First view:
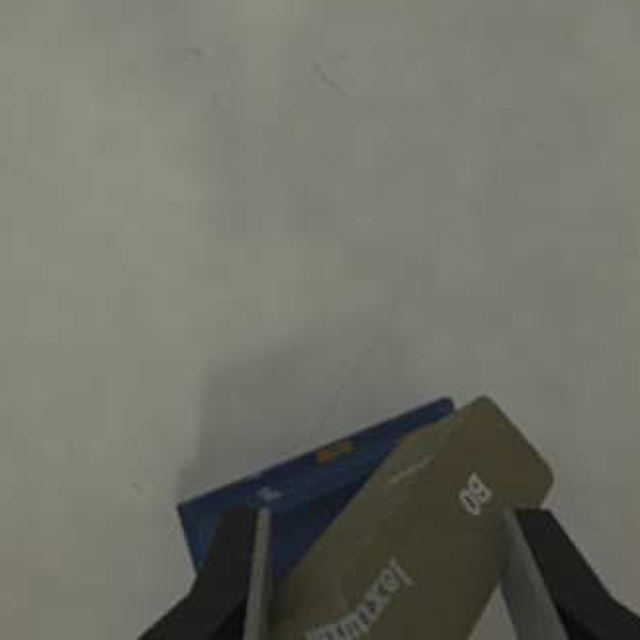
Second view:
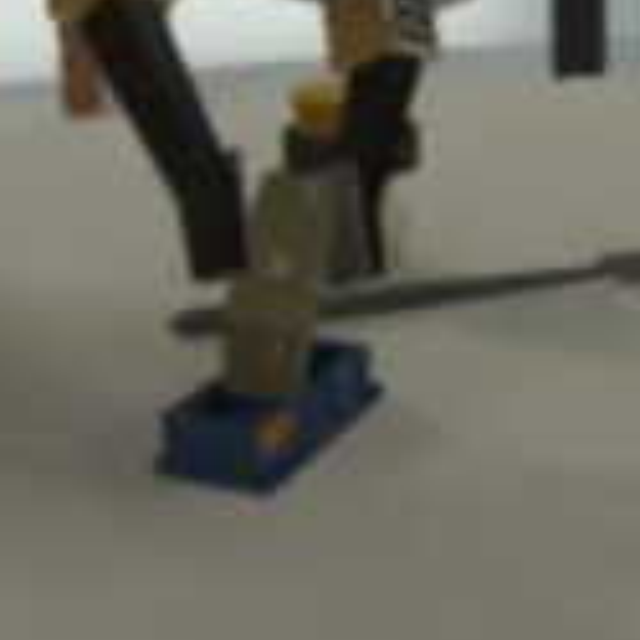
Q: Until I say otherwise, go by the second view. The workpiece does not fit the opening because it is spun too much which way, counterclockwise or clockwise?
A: counterclockwise
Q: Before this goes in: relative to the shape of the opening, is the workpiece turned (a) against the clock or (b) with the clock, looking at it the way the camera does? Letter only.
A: a
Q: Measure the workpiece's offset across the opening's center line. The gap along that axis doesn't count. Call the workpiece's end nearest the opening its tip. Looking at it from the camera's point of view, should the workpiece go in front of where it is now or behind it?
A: front
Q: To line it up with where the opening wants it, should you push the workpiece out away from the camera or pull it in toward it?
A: Pull in
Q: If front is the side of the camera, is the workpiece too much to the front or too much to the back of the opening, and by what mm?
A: Too much to the back, 3.0 mm.
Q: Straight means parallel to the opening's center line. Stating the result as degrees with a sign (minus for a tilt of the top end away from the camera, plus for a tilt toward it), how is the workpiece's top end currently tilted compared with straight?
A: +31.0°
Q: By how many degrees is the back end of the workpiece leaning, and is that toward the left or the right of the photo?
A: 3.8°, toward the right.
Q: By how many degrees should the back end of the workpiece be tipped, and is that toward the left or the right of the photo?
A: 3.8°, toward the left.
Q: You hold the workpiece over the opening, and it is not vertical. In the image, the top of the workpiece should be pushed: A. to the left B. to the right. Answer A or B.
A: A
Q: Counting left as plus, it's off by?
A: -2.5 mm
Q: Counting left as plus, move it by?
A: 2.5 mm
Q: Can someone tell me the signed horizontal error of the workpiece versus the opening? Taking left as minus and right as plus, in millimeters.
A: +2.5 mm
